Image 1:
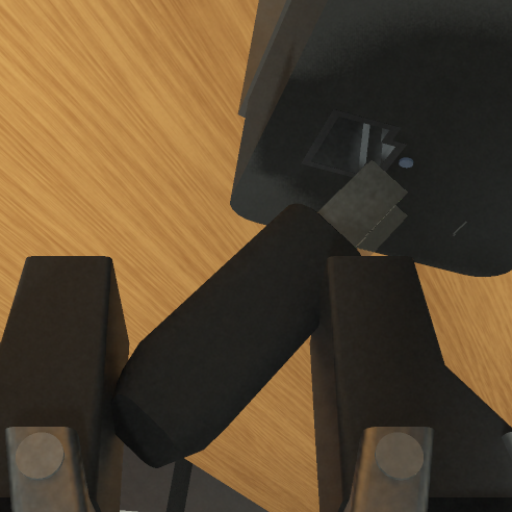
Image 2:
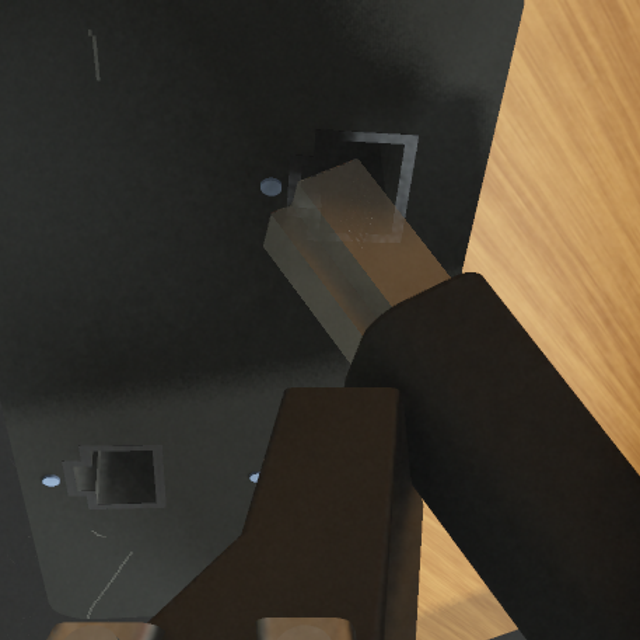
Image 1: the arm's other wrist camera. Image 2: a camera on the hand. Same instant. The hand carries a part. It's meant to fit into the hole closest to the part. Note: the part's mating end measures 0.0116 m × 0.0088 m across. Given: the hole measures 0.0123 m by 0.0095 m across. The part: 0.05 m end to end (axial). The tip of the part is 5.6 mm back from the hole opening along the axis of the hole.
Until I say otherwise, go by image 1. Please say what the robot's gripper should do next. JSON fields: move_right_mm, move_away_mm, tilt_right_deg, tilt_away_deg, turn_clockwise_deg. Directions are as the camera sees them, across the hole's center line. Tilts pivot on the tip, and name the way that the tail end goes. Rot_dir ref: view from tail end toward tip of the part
{"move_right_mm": -3.8, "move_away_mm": -4.1, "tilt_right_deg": 27, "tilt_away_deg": 21, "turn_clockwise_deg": -4}
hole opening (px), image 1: (348, 146)
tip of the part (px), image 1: (370, 198)
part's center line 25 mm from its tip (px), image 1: (269, 299)
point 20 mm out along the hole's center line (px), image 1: (333, 273)
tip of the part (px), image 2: (315, 208)
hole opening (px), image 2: (360, 189)
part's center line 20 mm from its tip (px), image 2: (441, 372)
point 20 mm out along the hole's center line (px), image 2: (377, 347)
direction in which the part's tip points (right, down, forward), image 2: [-0.60, -0.78, 0.19]
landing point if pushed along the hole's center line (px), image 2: (312, 166)
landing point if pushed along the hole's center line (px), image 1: (374, 164)
